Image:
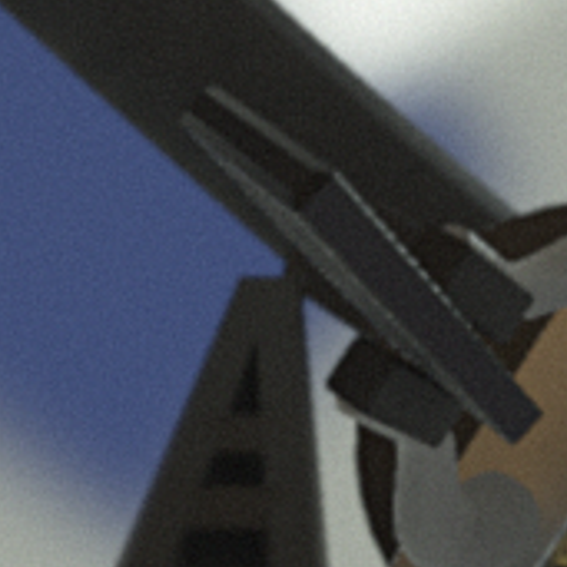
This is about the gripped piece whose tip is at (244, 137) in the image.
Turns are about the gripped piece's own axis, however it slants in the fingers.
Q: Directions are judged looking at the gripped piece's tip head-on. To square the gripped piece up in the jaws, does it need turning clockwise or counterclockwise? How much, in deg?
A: 4.9° counterclockwise
